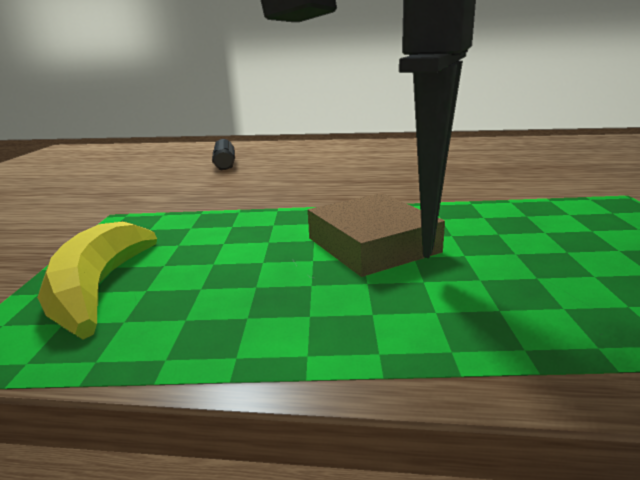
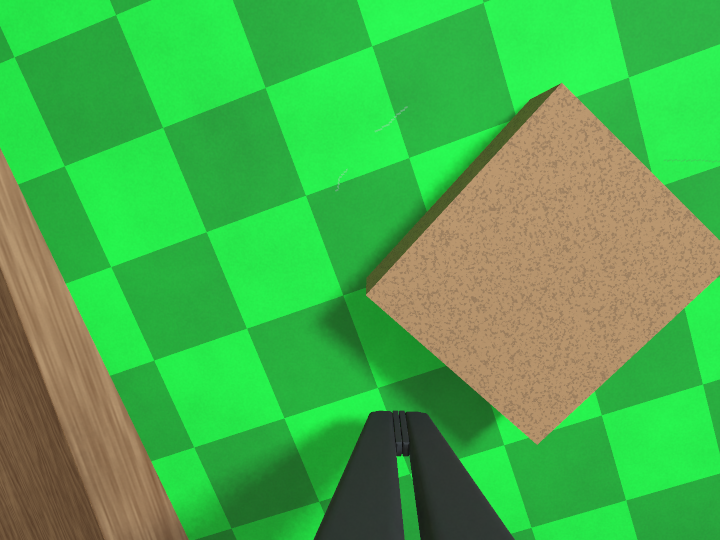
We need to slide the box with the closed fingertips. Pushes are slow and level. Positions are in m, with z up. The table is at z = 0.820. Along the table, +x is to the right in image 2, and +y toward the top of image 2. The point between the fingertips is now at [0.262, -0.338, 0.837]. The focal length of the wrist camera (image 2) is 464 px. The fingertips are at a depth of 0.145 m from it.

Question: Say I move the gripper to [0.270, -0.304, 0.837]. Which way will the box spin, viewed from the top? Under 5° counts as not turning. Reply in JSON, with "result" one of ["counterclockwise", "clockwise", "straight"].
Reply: {"result": "clockwise"}

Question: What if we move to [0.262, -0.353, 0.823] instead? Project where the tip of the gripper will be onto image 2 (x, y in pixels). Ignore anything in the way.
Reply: [395, 435]
